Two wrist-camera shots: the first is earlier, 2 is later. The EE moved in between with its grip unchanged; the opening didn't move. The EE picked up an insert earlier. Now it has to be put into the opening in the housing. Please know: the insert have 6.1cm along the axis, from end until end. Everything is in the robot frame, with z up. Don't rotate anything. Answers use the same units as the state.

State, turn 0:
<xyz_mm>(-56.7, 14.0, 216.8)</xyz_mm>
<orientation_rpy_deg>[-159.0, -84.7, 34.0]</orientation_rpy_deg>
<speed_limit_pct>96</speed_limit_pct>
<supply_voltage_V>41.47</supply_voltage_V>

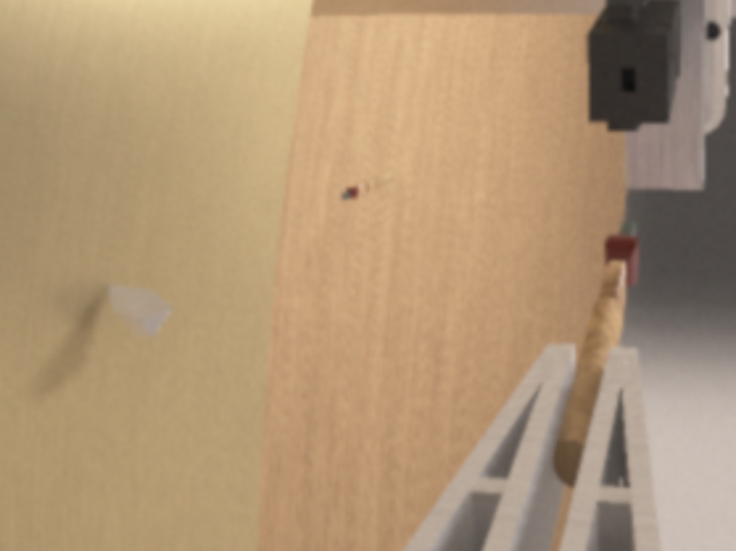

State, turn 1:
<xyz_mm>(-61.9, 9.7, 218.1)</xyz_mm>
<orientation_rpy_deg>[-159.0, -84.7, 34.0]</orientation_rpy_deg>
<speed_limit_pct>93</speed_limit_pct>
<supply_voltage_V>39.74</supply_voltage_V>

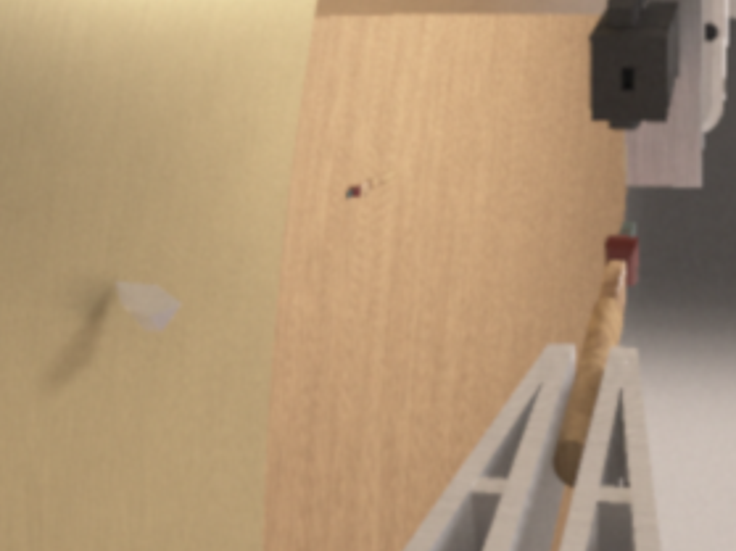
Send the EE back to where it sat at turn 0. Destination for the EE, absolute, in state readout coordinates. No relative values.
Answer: (-56.7, 14.0, 216.8)
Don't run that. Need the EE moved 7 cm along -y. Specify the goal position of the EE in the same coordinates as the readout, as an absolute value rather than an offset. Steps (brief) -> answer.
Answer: Now at (-61.9, 9.7, 218.1)
Move by (0.0, -70.0, 0.0)
x: -61.9 + 0.0 = -61.9
y: 9.7 - 70.0 = -60.3
z: 218.1 + 0.0 = 218.1
Final answer: (-61.9, -60.3, 218.1)
